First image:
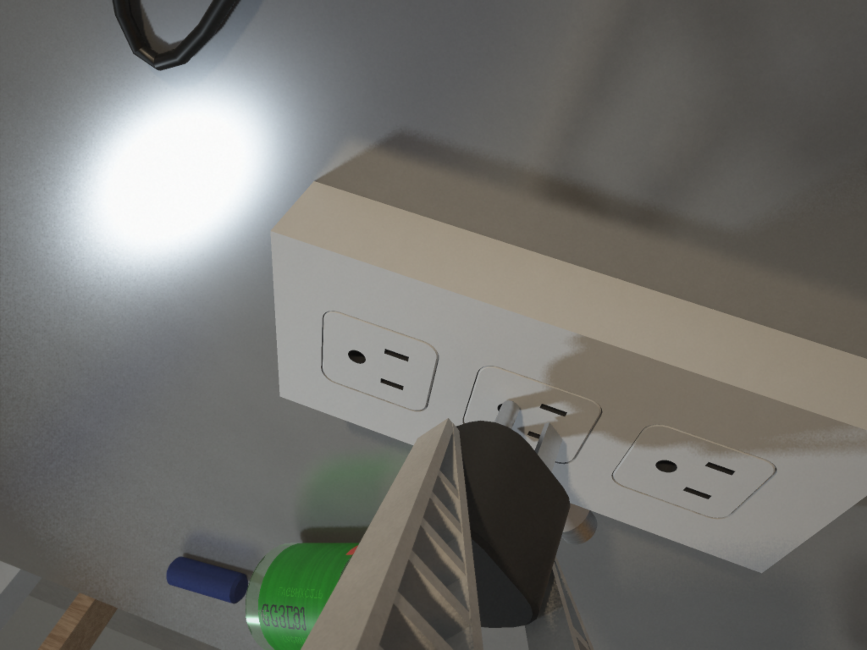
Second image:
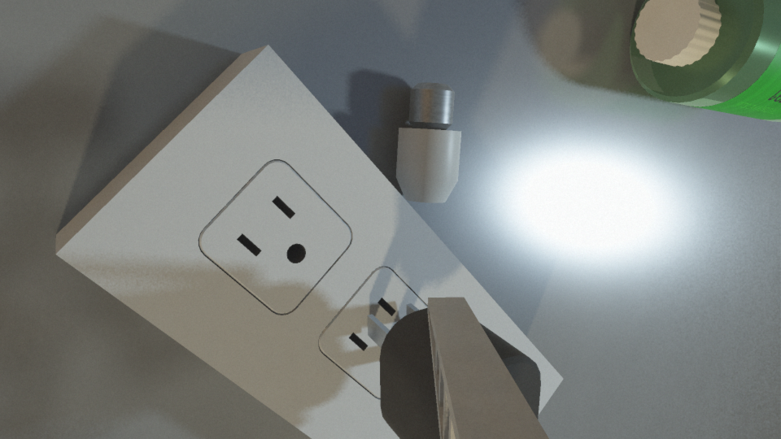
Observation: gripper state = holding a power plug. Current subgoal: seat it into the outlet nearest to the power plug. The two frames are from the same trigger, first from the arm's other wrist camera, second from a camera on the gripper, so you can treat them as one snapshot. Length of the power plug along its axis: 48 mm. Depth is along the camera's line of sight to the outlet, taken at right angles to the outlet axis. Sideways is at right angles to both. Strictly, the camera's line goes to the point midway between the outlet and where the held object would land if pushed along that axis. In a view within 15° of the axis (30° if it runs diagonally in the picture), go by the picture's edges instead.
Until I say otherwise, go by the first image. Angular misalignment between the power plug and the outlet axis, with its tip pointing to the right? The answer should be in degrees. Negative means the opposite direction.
+5

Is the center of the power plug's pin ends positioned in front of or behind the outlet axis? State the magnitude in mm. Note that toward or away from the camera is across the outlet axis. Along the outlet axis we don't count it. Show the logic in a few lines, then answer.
The first image: tip at [523, 422], outlet at [528, 417]
The second image: tip at [389, 334], outlet at [383, 334]
Let g be the gap along the axis, d the offset away from the first image's camera, and s the offset to the right in the first image
s ≈ -0.7 mm
In the first image it looks 1.5 mm out along the axis: 0.79 g + 0.62 d = 1.5
In the second image it looks -0.9 mm across the axis (down is positive): -1.0 d - 0.03 s = -0.9
Solving: g = 1.2 mm, d = 0.9 mm
=> Behind, 0.9 mm

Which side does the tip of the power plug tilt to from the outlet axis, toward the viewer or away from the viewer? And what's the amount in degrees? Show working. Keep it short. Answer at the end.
Tip at [523, 422]
30 mm back along its center line: [487, 510]
If it were straight, that would be at [496, 521]
The difference has a component of 6.5 px toward the viewer
At about 2.17 px/mm, that's 6.5 / 2.17 = 3.0 mm
Its tail end leans asin(3.0 / 30) = 6° that way, so its tip points away from the viewer
=> Away, 6°

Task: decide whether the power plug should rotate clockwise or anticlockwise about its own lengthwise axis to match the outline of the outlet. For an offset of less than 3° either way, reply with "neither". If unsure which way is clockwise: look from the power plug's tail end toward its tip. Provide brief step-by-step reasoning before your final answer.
Across its tip, its midline runs from [506, 399] to [540, 443]
Matched to the outlet, that would run from [495, 409] to [552, 435]
So it's rolled about 39° clockwise
=> Anticlockwise
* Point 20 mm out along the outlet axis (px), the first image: [511, 480]
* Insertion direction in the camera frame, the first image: [0.31, -0.66, 0.68]
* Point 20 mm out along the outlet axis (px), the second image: [420, 358]
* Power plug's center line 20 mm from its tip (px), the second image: [426, 368]
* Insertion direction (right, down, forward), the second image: [-0.50, -0.15, 0.86]
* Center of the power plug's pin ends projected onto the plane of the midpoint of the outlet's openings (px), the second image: [387, 332]
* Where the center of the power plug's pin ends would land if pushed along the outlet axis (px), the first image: [524, 418]

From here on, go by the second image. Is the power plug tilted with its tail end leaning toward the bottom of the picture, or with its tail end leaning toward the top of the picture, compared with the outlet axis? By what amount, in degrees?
Down, 6°

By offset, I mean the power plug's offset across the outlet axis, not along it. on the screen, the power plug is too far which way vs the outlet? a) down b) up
b
